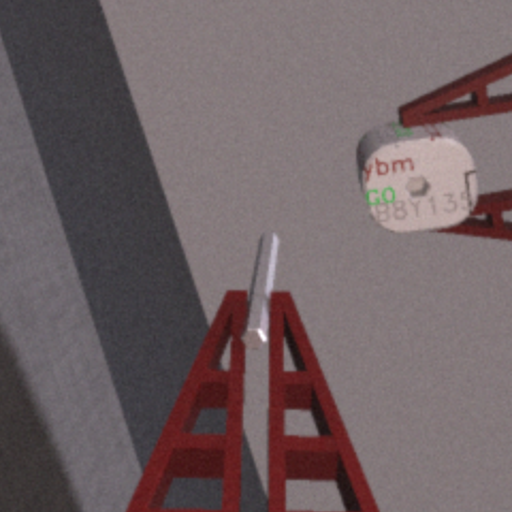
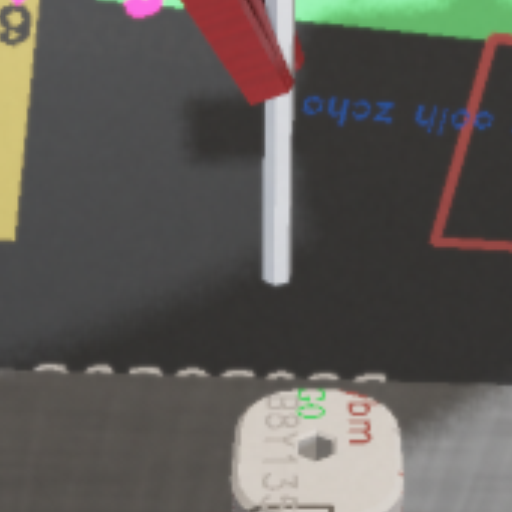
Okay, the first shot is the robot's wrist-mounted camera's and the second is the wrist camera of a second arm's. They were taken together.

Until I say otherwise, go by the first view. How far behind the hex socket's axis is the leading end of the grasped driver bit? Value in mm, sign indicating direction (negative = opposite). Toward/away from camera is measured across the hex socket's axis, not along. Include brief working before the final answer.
The first view: leading end at x=269, y=239, hex socket at x=417, y=188
The second view: leading end at x=276, y=278, hex socket at x=315, y=445
Let g be the gap along the axis, d the offset away from the first view's camera, and s the offset to the right in the first view
s ≈ -29.3 mm
In the first view it looks -2.5 mm out along the axis: 0.34 g + 0.91 d + 0.23 s = -2.5
In the second view it looks 20.5 mm out along the axis: 0.76 g - 0.02 d - 0.65 s = 20.5
Solving: g = 2.0 mm, d = 3.9 mm
So: 3.9
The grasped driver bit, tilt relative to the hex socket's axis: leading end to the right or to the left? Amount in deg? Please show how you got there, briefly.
Leading end at x=269, y=239
30 mm back along its center line: x=258, y=309
If it were straight, that would be at x=266, y=312
The difference has a component of 7.3 px to the left
At about 6.44 px/mm, that's 7.3 / 6.44 = 1.1 mm
Its tail end leans asin(1.1 / 30) = 2° that way, so its leading end points to the right
So: Right, 2°
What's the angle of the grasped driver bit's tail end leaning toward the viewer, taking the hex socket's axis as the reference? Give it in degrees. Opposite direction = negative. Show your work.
Leading end at x=269, y=239
30 mm back along its center line: x=258, y=309
If it were straight, that would be at x=266, y=312
The difference has a component of 4.7 px toward the viewer
At about 6.14 px/mm, that's 4.7 / 6.14 = 0.8 mm
Its tail end leans asin(0.8 / 30) = 2° that way, so its leading end points away from the viewer
So: 2
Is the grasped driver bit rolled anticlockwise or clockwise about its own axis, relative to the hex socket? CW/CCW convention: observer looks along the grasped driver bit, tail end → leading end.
Clockwise
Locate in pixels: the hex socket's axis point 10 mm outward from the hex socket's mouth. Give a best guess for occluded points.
x=426, y=206
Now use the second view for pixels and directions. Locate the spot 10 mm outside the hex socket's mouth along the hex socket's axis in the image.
x=315, y=369
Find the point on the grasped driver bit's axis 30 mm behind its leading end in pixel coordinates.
x=279, y=58
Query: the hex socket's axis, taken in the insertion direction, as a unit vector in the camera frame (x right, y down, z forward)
[0.00, 0.90, 0.44]
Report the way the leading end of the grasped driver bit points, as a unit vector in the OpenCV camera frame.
[-0.02, 0.92, 0.40]
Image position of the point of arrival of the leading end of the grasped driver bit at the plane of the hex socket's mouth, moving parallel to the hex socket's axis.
x=277, y=293
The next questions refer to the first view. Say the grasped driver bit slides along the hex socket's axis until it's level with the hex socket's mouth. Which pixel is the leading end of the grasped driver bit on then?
x=269, y=234
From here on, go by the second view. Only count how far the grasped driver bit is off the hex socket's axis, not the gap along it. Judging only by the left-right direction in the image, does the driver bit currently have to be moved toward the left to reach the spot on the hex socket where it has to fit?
No
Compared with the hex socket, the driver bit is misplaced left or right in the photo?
Left
